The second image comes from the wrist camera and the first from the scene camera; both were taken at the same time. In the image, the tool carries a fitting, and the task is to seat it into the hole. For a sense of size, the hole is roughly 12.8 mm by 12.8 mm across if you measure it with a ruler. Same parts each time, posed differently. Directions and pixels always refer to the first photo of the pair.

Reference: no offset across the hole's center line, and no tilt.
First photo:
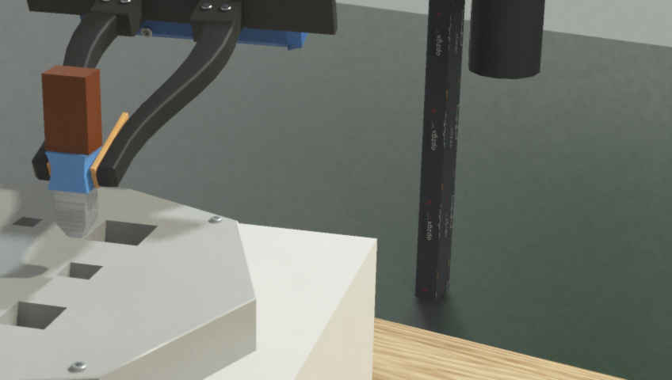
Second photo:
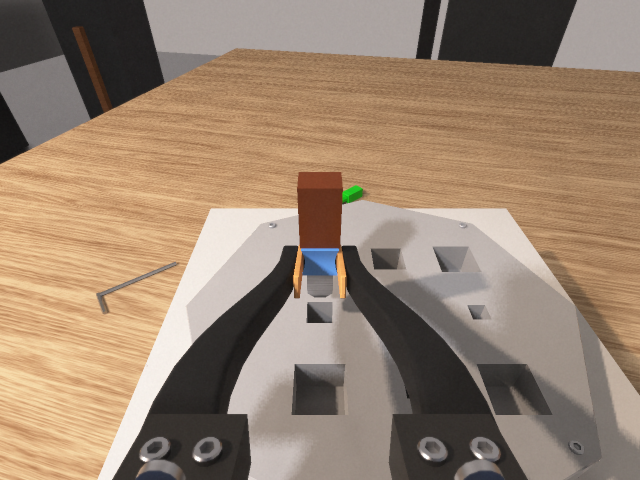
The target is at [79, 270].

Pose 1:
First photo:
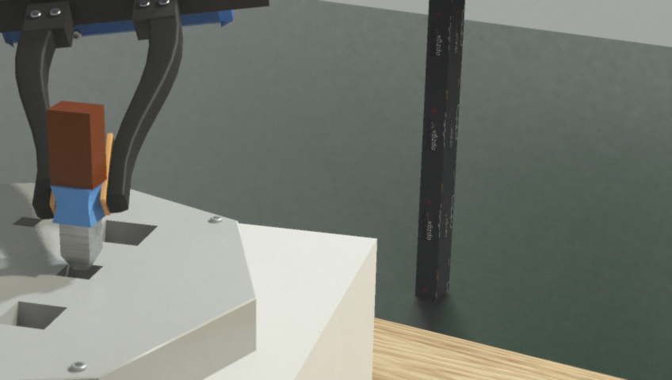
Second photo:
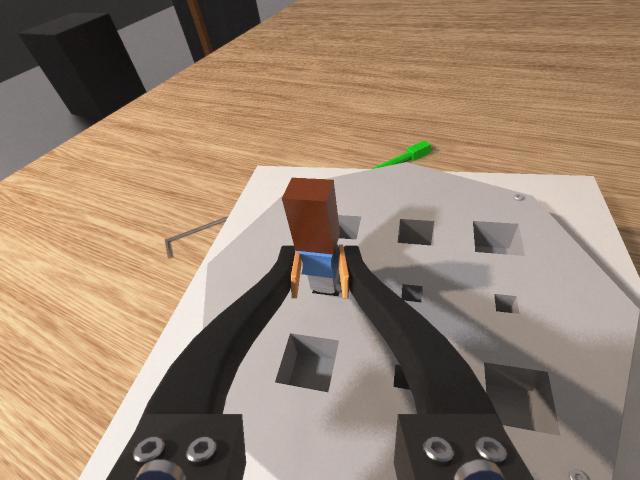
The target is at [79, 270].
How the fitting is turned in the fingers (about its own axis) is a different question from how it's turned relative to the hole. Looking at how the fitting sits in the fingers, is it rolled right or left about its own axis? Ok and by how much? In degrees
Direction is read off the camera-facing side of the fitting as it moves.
left, 14.2 degrees
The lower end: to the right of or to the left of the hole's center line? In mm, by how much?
right, 1.1 mm
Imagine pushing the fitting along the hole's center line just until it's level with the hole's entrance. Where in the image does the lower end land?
[82, 267]

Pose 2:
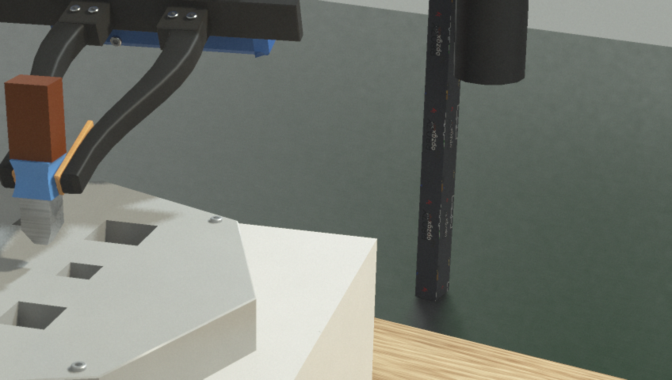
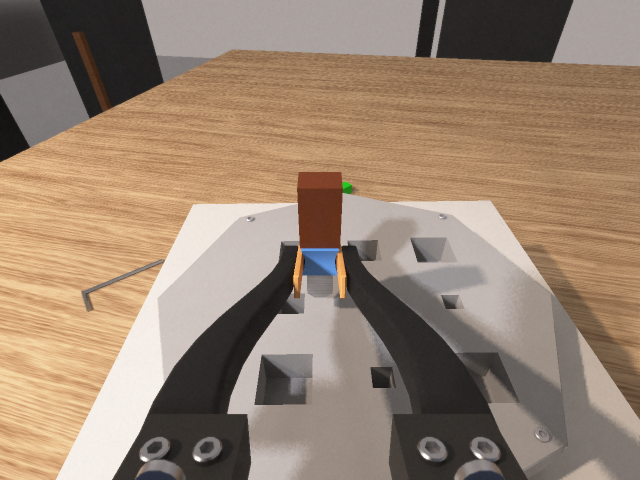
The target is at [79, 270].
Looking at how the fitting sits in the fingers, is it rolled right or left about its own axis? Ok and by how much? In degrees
0.0 degrees
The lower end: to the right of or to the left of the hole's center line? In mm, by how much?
left, 12.0 mm
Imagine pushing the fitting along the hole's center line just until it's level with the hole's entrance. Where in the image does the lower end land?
[45, 264]
